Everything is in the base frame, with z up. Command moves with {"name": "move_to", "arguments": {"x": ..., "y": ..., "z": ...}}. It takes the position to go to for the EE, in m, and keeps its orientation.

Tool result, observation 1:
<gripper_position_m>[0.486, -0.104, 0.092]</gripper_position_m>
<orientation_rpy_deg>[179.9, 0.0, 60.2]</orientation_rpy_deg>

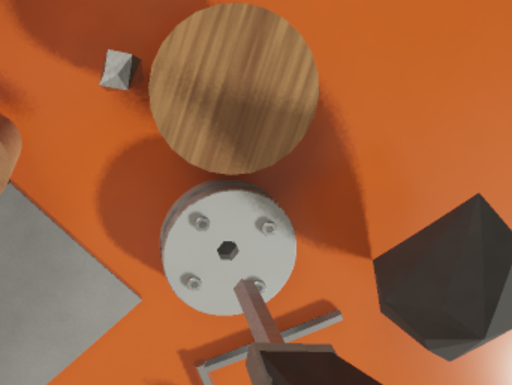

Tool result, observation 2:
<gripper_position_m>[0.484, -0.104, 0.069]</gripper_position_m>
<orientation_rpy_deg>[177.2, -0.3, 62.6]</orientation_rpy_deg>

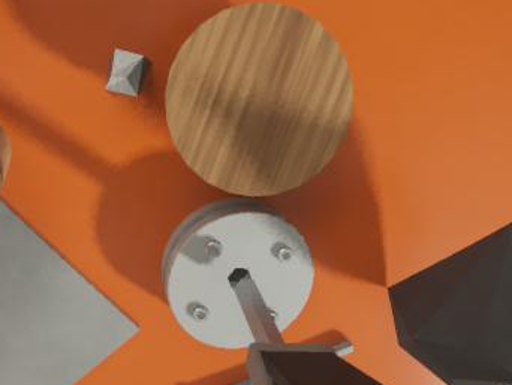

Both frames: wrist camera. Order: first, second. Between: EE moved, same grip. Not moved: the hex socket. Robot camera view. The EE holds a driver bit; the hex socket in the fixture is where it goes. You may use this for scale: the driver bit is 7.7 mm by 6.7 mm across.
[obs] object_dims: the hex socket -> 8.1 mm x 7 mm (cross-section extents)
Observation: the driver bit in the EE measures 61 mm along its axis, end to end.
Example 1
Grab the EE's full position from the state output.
[0.484, -0.104, 0.069]
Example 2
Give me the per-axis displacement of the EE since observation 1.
[-0.002, 0.000, -0.023]
